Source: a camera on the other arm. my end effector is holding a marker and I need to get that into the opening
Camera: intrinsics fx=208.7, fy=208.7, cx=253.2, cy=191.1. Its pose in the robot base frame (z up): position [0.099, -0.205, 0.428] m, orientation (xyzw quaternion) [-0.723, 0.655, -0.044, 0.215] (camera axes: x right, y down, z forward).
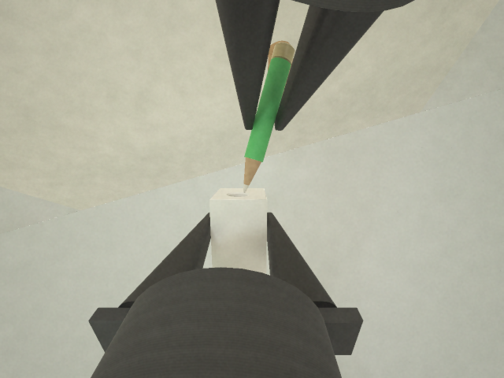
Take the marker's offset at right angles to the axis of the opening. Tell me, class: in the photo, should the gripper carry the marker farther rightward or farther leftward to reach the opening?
It should carry it farther leftward.

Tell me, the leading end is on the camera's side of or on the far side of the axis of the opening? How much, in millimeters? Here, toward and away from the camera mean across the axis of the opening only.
Can't tell exactly from this view: somewhere between 5.0 mm to the camera's side and 11.0 mm to the far side. A closer look or another angle would help.

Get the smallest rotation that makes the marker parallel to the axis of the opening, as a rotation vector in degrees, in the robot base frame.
[-8, -7, 12]

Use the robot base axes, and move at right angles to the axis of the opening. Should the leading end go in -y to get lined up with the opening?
no

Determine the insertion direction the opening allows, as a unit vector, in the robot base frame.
[-0.85, 0.00, -0.53]

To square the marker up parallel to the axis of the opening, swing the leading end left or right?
right

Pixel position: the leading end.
(244, 192)

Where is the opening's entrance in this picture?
(238, 194)

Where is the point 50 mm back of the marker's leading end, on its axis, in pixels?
(263, 123)

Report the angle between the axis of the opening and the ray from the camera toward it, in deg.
78 deg

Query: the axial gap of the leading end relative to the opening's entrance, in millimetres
1.5 mm

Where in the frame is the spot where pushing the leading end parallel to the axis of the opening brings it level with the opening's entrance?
(244, 194)
